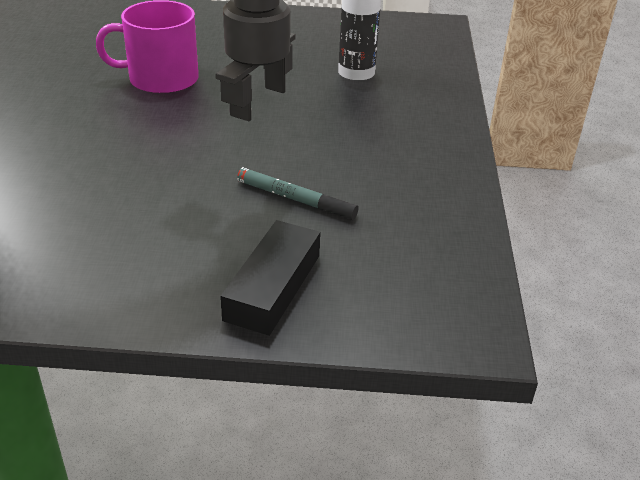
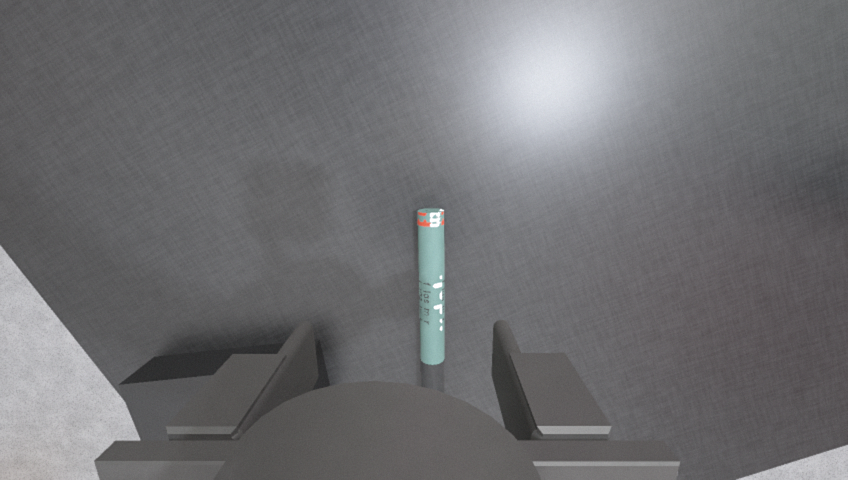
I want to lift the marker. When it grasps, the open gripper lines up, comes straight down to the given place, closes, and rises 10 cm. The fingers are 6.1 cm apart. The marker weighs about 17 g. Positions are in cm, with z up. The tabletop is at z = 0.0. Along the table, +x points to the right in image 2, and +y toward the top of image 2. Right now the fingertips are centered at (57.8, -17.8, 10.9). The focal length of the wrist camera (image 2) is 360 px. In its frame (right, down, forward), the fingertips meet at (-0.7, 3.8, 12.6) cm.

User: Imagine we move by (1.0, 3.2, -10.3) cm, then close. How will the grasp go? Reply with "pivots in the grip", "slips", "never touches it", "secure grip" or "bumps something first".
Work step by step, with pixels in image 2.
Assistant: Open fingertips: (381, 207) and (483, 206)
Their height above the table: 0.6 cm
Way in: clear.
The fingers overlap it by 1.0 cm from their tips.
Width at the pads: 1.5 cm
Once gripped, the pads press on it head-on.
Weight: about 17 g
Center of mass: (432, 317), 6.7 cm horizontally from the middle of where it's gripped
The pads can hold that.
Answer: secure grip
